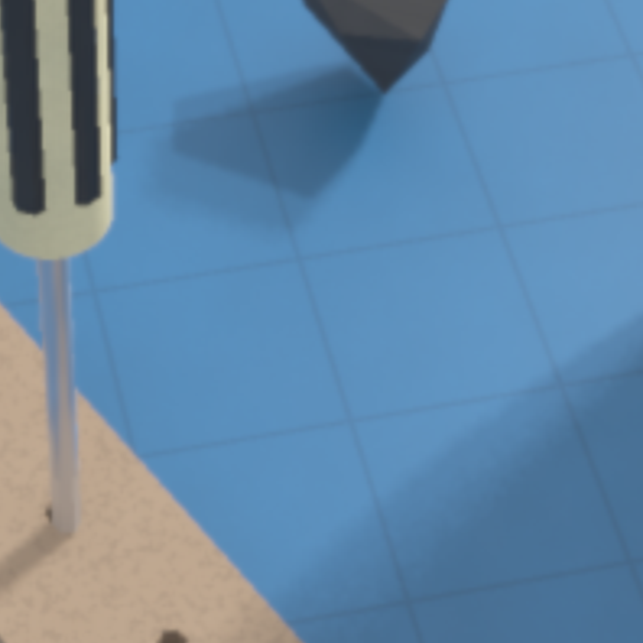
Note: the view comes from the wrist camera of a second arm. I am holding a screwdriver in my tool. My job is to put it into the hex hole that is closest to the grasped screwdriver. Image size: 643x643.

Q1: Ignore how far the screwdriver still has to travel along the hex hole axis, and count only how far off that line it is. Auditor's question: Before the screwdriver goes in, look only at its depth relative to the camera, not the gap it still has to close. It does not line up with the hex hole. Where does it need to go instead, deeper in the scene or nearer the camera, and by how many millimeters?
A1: Deeper in the scene, 2 mm

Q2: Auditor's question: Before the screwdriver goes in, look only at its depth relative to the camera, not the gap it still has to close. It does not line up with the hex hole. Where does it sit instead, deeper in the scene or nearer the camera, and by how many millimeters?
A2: Nearer the camera, 2 mm

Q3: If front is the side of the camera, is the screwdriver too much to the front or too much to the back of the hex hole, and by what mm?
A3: Too much to the front, 2 mm.

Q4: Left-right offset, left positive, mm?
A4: -1 mm

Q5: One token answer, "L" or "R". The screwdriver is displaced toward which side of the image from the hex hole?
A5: R

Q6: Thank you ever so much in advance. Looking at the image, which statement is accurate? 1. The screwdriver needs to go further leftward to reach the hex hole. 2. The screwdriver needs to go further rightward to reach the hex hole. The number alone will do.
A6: 1
